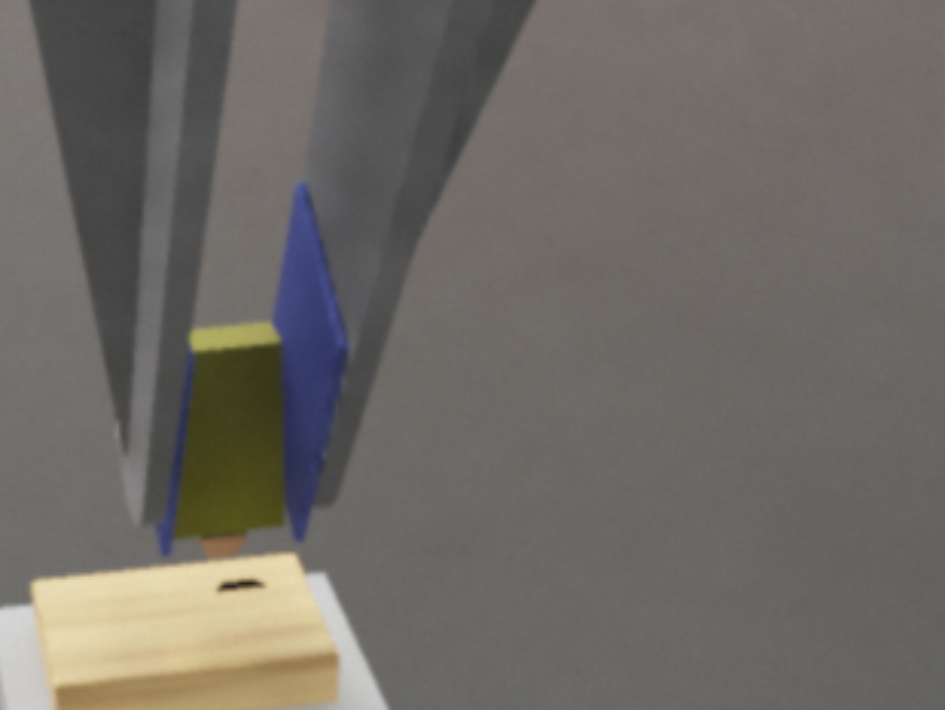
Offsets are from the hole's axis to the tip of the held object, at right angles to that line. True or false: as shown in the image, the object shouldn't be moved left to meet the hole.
True
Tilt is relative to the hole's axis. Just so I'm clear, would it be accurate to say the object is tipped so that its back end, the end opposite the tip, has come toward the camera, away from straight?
No
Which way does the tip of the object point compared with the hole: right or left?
Right
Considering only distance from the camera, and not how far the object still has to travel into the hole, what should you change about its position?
Move it farther from the camera
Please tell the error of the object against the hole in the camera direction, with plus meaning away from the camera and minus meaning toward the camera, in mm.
-5.6 mm
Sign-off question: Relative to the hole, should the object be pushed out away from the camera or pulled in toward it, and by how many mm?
Out away from the camera, 5.6 mm
